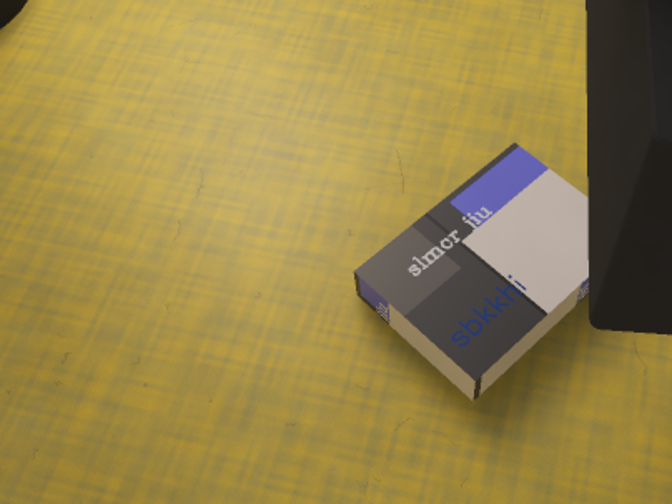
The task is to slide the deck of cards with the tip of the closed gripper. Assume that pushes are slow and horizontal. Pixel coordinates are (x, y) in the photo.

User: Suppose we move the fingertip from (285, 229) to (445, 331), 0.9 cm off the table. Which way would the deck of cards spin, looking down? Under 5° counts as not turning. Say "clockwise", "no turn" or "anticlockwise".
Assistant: anticlockwise
